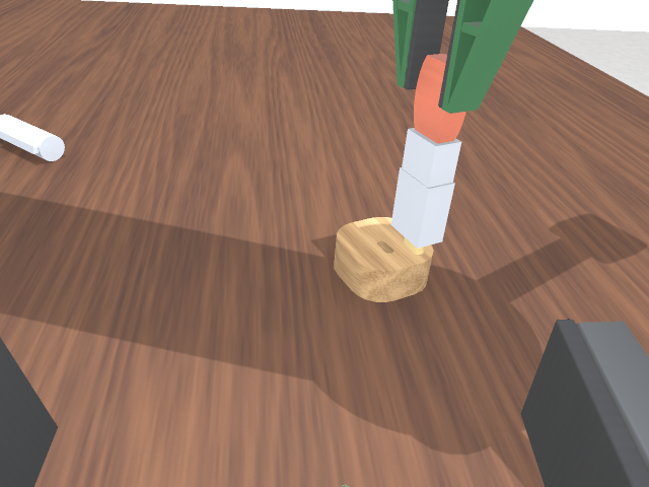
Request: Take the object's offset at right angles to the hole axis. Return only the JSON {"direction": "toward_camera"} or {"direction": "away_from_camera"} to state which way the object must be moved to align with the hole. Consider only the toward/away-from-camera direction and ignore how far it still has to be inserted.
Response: {"direction": "away_from_camera"}

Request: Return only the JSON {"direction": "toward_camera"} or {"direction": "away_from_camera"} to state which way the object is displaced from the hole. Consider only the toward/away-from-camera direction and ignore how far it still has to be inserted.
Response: {"direction": "toward_camera"}

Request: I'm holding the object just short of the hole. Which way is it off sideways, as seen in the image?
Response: Right.
